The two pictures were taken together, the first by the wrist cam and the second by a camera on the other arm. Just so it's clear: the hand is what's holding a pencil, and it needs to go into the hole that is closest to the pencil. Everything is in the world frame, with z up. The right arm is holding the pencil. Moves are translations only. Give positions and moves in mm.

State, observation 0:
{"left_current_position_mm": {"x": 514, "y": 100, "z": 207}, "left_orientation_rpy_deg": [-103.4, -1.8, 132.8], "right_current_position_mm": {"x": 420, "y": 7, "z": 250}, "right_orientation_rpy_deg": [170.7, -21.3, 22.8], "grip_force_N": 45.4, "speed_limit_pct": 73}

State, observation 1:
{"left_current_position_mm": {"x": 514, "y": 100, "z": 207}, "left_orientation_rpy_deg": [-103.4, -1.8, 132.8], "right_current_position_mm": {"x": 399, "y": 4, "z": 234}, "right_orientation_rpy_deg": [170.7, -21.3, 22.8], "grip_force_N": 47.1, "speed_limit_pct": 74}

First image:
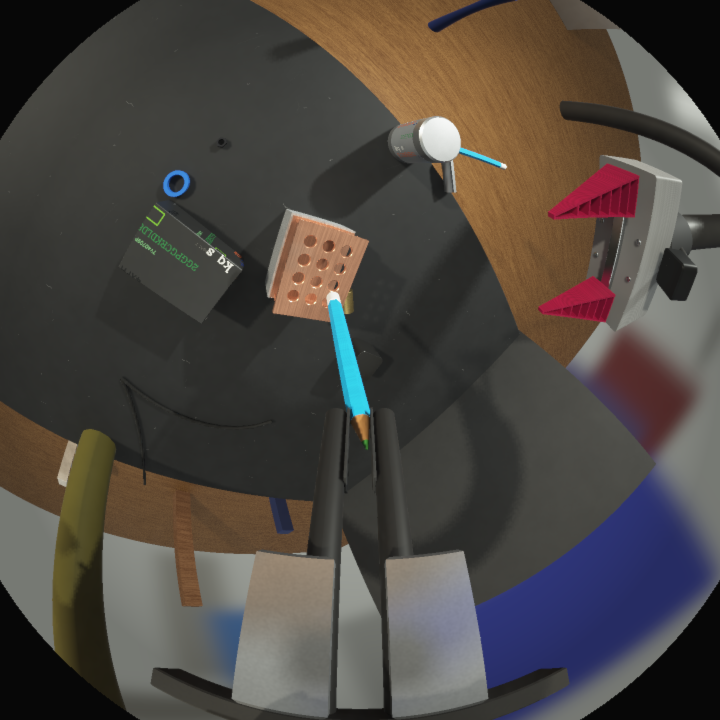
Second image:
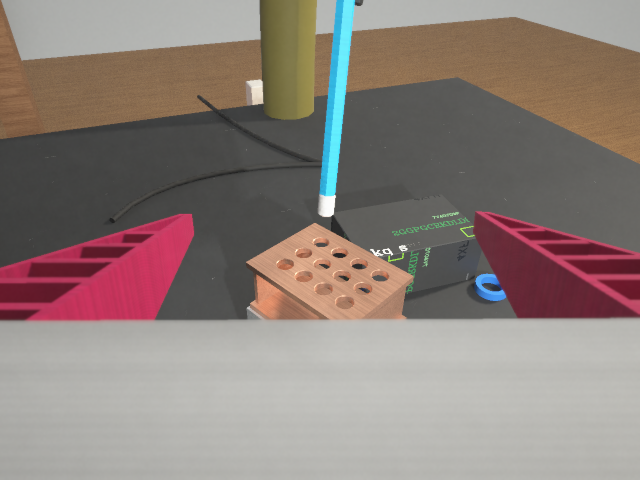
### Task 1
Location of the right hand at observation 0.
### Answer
{"x": 420, "y": 7, "z": 250}
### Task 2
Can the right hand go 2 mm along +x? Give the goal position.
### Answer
{"x": 401, "y": 4, "z": 234}
